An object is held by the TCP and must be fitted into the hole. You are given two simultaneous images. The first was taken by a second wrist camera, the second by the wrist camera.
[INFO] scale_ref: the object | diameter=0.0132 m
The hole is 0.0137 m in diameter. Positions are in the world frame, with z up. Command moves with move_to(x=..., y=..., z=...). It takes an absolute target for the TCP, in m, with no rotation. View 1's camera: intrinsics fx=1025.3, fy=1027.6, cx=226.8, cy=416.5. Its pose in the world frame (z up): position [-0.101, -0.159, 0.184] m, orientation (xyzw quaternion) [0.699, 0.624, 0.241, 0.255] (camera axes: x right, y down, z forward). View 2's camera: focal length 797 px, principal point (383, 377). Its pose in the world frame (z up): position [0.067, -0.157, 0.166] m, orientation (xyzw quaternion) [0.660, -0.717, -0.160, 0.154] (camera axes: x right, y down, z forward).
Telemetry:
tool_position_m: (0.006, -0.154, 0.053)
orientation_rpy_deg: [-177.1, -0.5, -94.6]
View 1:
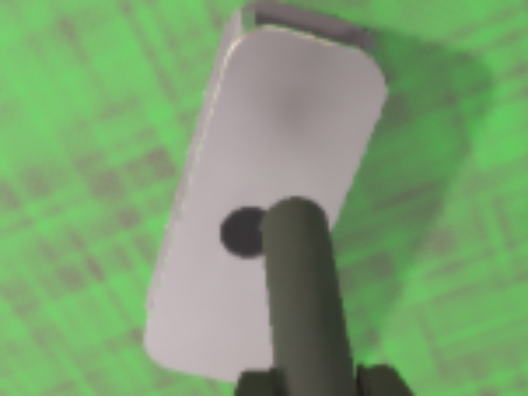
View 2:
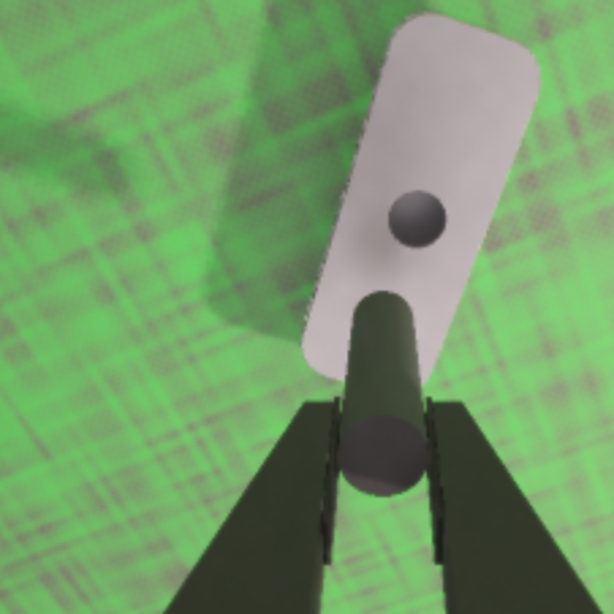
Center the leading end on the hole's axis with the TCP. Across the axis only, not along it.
move_to(x=0.021, y=-0.163, z=0.053)
